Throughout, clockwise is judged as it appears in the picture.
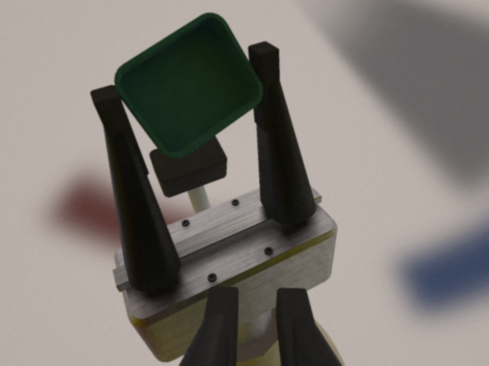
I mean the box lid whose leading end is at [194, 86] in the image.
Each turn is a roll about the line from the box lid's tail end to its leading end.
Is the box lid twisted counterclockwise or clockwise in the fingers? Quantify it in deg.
Counterclockwise, 16°

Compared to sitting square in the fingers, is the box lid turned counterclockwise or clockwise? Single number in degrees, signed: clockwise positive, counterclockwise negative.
-16
